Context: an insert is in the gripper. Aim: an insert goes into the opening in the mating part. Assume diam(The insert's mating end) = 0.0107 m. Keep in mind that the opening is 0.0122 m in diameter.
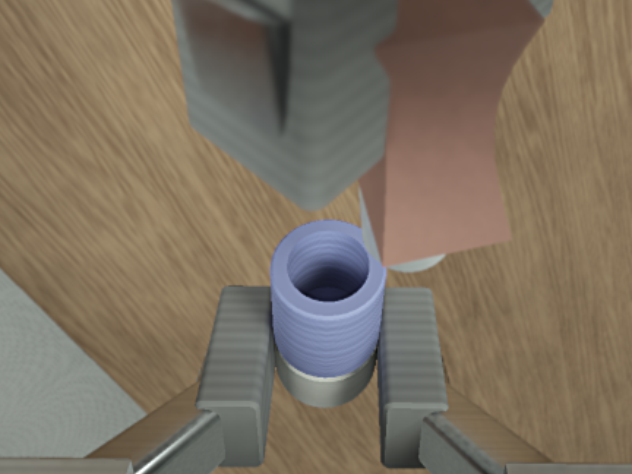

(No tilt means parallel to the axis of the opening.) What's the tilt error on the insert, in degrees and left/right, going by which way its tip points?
5° right

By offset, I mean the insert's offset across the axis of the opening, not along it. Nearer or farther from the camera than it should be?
nearer

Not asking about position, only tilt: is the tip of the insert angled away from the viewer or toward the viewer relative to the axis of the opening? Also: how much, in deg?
away, 1°
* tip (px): (406, 234)
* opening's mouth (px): (328, 264)
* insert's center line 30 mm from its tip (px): (406, 28)
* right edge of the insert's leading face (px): (449, 236)
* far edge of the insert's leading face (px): (407, 200)
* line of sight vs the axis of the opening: 36°
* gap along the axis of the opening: 18.6 mm
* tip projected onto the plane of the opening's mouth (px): (394, 322)
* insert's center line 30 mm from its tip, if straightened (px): (435, 24)
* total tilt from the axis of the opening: 5°
